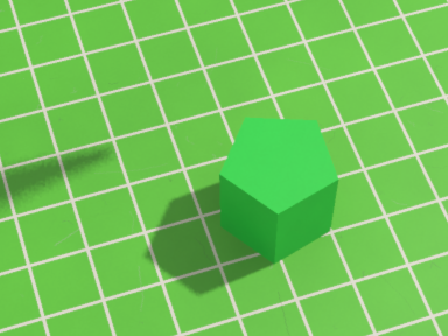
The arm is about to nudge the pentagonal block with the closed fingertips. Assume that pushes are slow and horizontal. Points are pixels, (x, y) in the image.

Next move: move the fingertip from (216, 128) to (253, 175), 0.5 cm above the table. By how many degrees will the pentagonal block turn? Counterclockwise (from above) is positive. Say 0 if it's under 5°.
0
